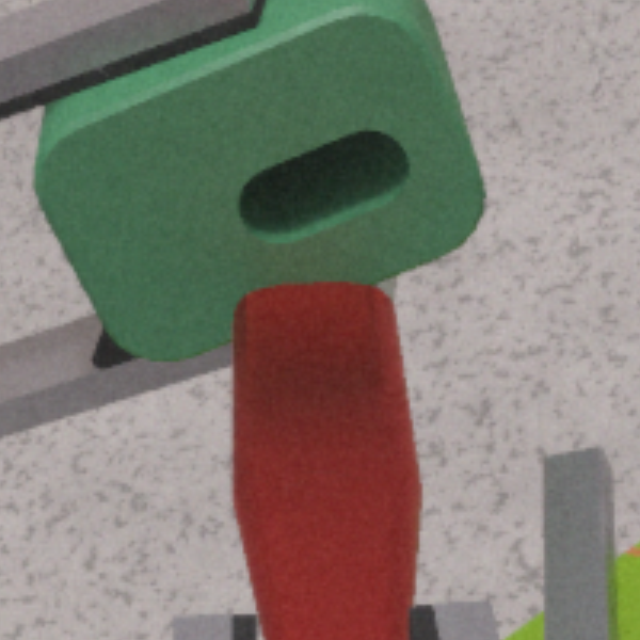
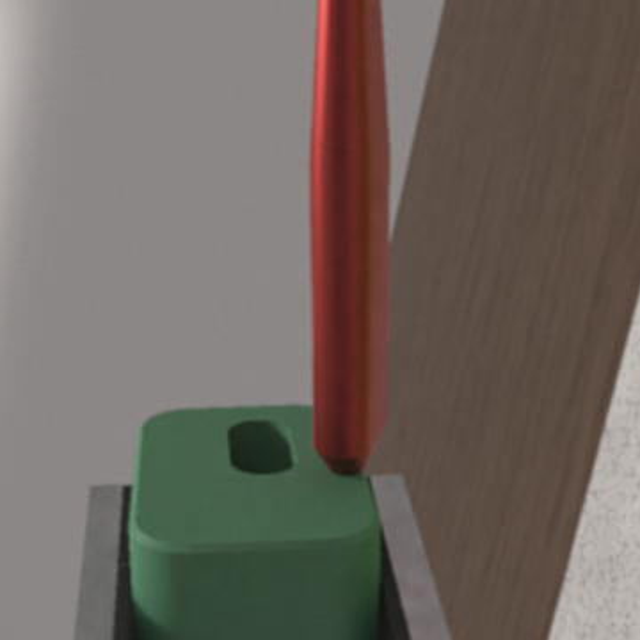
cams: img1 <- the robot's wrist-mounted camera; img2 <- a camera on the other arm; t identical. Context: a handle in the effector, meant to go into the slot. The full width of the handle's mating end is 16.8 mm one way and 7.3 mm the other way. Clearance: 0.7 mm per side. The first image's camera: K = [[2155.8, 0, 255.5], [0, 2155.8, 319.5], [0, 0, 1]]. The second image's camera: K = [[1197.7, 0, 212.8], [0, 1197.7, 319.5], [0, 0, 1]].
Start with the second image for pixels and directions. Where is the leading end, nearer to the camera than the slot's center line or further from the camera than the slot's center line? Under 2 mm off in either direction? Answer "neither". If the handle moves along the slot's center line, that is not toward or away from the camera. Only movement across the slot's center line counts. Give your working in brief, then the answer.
The second image: leading end at (352, 459), slot at (260, 445)
The first image: leading end at (313, 301), slot at (323, 187)
Let g be the gap along the axis, d the offset away from the second image's camera, and s the offset to the right in the second image
s ≈ 11.9 mm
In the second image it looks -1.9 mm out along the axis: 0.92 g + 0.4 d - 0.02 s = -1.9
In the first image it looks -2.7 mm across the axis (right is positive): 0.98 d + 0.18 s = -2.7
Solving: g = 0.3 mm, d = -4.9 mm
Answer: Nearer
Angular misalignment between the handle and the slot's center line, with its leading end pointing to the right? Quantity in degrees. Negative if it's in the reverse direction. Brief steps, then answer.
Leading end at (352, 459)
50 mm back along its center line: (350, 63)
If it were straight, that would be at (355, 63)
The difference has a component of 5.6 px to the left
At about 8.7 px/mm, that's 5.6 / 8.7 = 0.6 mm
Its rear end leans asin(0.6 / 50) = 1° that way, so its leading end points to the right
Answer: 1
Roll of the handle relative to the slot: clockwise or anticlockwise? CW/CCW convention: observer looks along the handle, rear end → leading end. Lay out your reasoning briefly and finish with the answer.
Across its leading end, its midline runs from (335, 457) to (368, 461)
Matched to the slot, that would run from (335, 460) to (368, 458)
So it's rolled about 21° clockwise
Answer: Clockwise
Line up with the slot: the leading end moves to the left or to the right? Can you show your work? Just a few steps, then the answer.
Leading end at (352, 459), slot at (260, 445)
Gap along the axis ≈ 0.2 mm
Pushed straight in, it lands at (351, 461)
Its miss has a component of 90.9 px to the right
Scale that way ≈ 7.67 px/mm
Offset = 90.9 / 7.67 = 11.9 mm
Answer: Left
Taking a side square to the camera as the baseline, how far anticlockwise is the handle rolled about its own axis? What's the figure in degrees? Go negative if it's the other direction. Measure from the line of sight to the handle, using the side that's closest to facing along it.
-14
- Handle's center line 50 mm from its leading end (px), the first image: (332, 560)
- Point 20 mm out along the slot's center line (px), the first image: (335, 271)
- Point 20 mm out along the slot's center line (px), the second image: (258, 301)
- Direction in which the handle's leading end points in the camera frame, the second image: [0.04, 0.95, 0.31]
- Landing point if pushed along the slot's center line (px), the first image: (313, 300)
